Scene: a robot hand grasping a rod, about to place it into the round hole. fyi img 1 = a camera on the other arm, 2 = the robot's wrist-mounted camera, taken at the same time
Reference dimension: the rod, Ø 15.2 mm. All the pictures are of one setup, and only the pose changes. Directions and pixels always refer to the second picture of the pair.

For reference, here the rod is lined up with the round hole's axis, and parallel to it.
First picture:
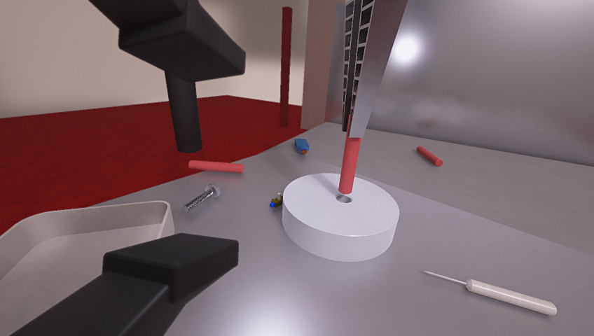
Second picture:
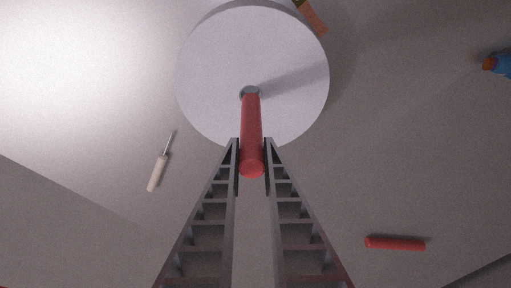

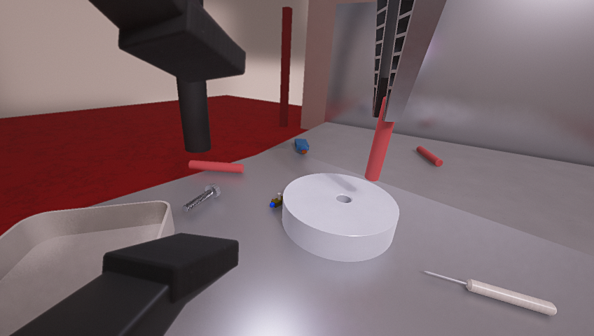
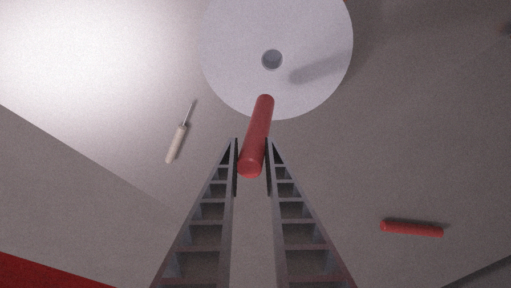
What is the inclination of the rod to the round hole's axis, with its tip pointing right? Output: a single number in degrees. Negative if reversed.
+7
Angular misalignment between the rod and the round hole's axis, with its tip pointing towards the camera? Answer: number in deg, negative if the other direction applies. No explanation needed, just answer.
-1
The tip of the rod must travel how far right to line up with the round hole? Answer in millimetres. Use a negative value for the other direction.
+7.2
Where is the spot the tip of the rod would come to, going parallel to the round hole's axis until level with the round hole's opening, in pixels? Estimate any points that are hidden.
(265, 87)
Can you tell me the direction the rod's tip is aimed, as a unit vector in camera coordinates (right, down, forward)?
[0.14, -0.57, 0.81]

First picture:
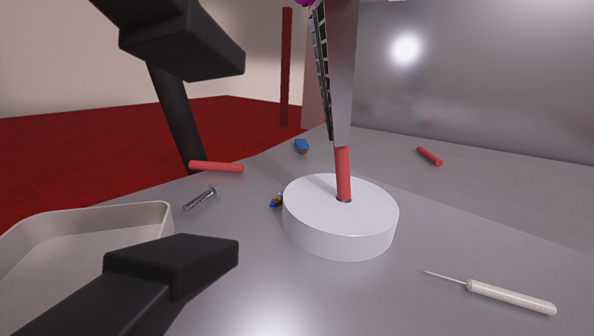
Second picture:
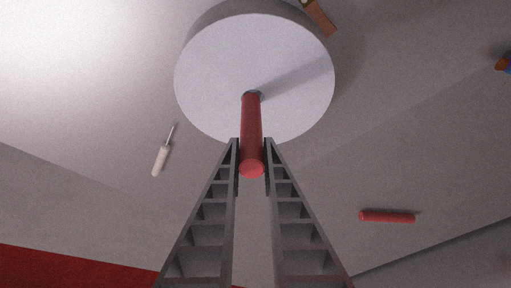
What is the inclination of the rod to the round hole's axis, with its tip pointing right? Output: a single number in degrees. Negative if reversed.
0
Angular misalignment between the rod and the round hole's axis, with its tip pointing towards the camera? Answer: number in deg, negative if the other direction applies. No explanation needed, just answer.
-11
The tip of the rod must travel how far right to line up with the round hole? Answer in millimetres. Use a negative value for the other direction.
+1.8
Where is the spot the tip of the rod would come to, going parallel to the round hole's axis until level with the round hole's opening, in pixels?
(250, 98)
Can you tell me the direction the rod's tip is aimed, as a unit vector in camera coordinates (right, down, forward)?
[-0.02, -0.59, 0.81]

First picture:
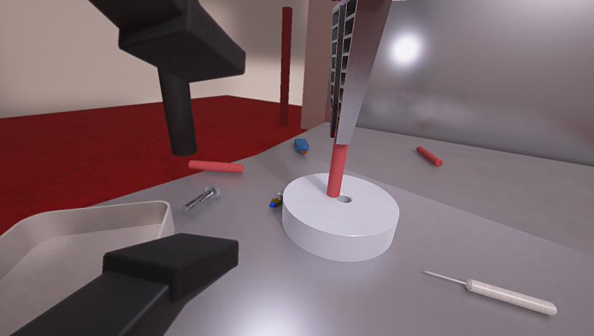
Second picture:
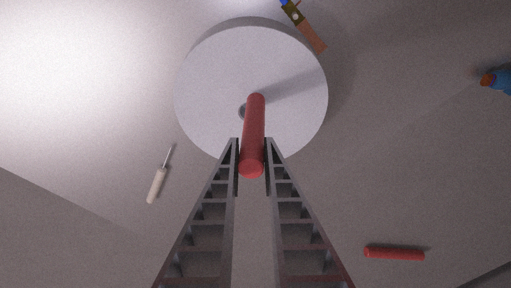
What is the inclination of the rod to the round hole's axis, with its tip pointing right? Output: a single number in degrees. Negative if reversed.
+3
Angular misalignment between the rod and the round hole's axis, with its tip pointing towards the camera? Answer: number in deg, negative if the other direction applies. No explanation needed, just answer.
0
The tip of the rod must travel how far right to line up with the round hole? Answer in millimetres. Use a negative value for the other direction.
-5.4
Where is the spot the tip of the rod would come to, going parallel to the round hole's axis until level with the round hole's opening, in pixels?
(255, 99)
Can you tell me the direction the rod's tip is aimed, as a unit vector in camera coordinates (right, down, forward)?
[0.04, -0.59, 0.81]

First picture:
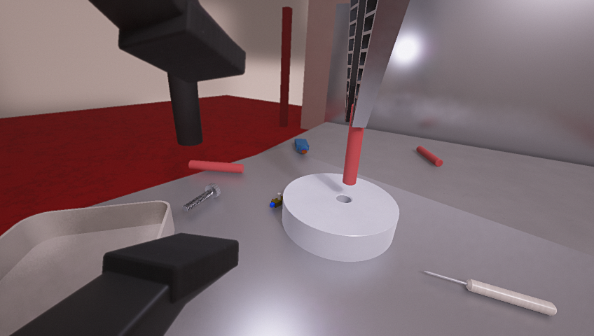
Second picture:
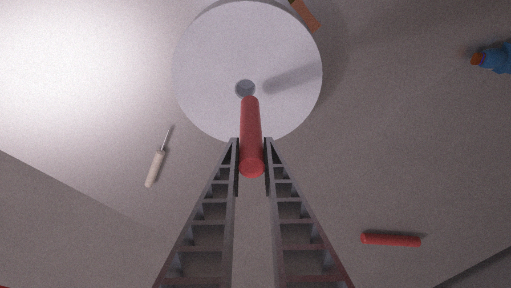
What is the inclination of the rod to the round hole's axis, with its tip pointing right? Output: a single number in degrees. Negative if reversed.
0
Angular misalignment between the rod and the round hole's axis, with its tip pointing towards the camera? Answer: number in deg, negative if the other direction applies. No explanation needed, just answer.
-1
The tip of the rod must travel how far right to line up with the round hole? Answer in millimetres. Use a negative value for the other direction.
-3.2
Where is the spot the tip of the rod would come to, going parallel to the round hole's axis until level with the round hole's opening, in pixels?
(249, 93)
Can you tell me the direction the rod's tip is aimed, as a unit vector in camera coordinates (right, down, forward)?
[-0.03, -0.56, 0.83]

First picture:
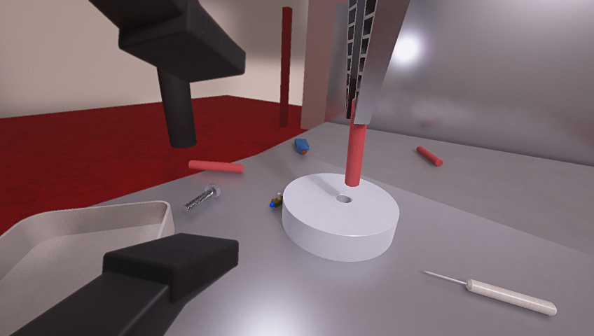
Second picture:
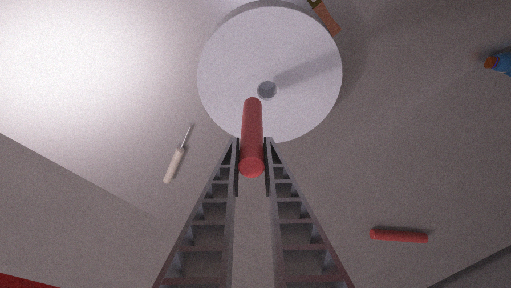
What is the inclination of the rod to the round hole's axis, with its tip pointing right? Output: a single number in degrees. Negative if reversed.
+1
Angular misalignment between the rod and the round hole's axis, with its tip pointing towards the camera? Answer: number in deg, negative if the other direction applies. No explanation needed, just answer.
-4
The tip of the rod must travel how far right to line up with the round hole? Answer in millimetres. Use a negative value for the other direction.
+14.2
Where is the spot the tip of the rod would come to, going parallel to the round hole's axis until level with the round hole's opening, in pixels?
(252, 91)
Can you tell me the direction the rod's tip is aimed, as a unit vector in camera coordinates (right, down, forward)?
[0.00, -0.54, 0.84]
